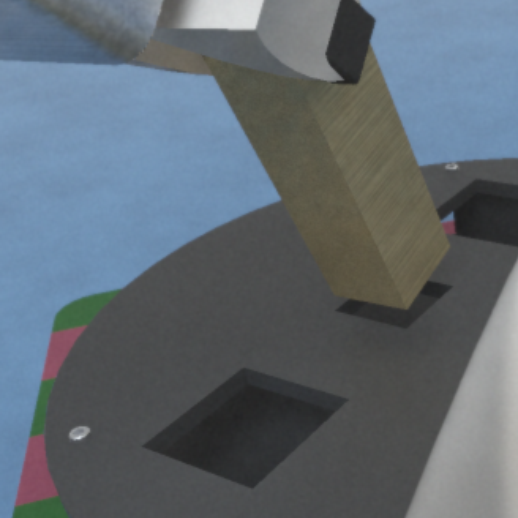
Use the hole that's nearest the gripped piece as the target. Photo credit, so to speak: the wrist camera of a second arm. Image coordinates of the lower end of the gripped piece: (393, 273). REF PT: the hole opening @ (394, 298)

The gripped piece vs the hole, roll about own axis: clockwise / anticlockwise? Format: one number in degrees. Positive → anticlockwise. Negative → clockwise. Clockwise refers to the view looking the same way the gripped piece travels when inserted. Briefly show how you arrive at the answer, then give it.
Across its tip, its midline runs from (372, 302) to (413, 245)
Matched to the hole, that would run from (372, 302) to (413, 245)
So it's rolled about 0°
Answer: 0
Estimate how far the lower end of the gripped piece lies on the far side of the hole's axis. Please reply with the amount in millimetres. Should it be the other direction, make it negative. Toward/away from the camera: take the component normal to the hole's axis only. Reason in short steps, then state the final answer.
Tip at (393, 273), hole at (394, 298)
Gap along the axis ≈ 10.2 mm
Pushed straight in, it lands at (399, 307)
Its miss has a component of 9.9 px nearer to the camera
Scale that way ≈ 1.93 px/mm
Offset = 9.9 / 1.93 = 5.1 mm
Answer: -5.1
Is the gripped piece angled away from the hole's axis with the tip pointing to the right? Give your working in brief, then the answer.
Tip at (393, 273)
50 mm back along its center line: (312, 101)
If it were straight, that would be at (360, 72)
The difference has a component of 50.9 px to the left
At about 4.72 px/mm, that's 50.9 / 4.72 = 10.8 mm
Its top leans asin(10.8 / 50) = 12° that way, so its tip points to the right
Answer: Yes
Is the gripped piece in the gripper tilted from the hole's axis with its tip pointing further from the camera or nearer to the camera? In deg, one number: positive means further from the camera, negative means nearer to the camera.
+11
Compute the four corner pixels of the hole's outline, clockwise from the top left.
(334, 310), (384, 271), (453, 286), (406, 328)
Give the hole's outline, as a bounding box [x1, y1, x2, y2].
[334, 271, 453, 328]
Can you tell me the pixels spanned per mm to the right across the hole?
3.8
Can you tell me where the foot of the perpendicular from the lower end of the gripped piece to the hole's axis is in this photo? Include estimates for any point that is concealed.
(389, 264)
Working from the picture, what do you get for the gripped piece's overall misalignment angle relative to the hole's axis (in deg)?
17°
